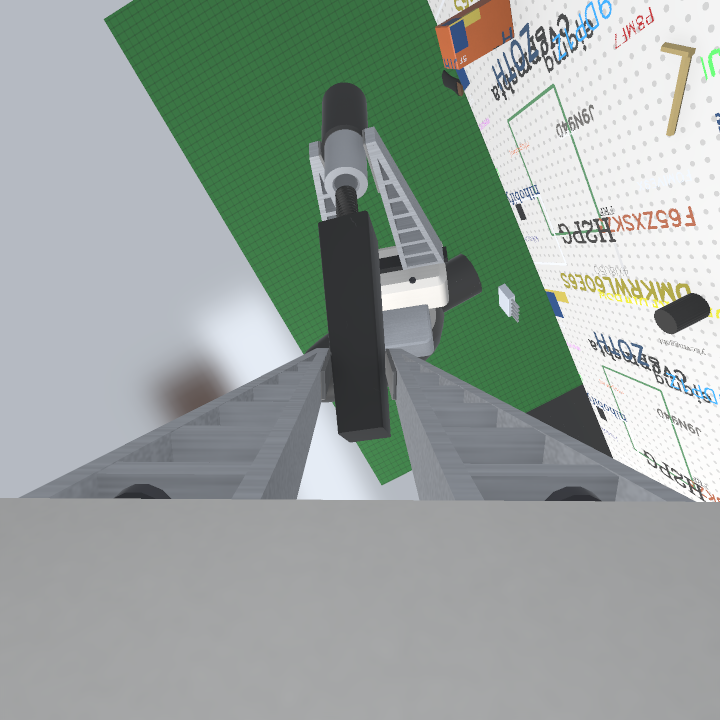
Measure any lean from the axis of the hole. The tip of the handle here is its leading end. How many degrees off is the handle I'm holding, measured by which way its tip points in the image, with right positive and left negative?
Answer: -2.6°
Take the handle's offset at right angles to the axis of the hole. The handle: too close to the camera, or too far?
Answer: Too close
